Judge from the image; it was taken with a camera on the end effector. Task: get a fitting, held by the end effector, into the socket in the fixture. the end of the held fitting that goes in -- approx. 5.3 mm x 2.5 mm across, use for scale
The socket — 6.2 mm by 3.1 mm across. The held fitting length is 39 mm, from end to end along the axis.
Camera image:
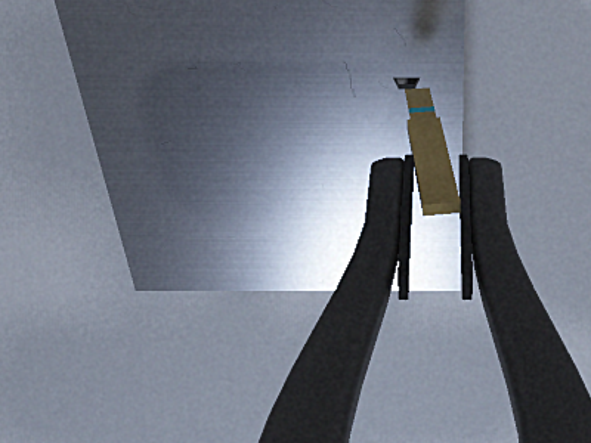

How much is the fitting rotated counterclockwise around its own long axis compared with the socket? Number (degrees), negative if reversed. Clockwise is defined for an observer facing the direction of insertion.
0

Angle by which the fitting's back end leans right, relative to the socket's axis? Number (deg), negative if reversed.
8

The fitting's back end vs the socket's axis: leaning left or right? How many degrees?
right, 8°

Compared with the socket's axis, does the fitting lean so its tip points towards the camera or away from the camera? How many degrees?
away, 1°

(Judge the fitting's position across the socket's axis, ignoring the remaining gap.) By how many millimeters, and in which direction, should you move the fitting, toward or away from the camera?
3 mm away from the camera

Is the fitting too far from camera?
No

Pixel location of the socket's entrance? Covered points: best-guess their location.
(406, 83)

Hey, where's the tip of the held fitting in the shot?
(417, 93)

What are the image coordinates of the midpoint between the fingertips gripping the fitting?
(436, 165)

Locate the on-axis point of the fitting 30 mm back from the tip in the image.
(435, 178)

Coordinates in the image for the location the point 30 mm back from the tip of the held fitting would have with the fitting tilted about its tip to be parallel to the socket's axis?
(413, 181)

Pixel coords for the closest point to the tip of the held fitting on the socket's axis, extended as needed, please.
(405, 103)

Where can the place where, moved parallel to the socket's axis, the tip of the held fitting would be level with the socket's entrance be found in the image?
(417, 72)
